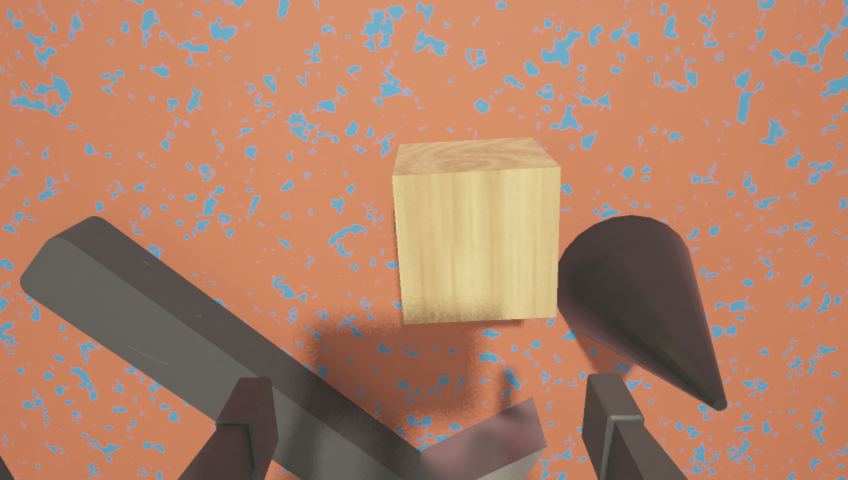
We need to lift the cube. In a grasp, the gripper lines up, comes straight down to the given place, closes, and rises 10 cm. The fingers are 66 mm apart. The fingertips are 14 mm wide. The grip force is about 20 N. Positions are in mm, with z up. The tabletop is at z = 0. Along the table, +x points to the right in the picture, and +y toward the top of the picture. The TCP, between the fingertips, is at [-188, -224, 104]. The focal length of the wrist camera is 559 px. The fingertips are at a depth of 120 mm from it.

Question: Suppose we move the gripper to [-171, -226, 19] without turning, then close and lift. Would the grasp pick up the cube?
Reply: Yes.

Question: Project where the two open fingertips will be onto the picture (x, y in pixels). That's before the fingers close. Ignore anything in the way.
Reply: [381, 262] and [565, 260]

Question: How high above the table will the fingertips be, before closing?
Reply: 19 mm
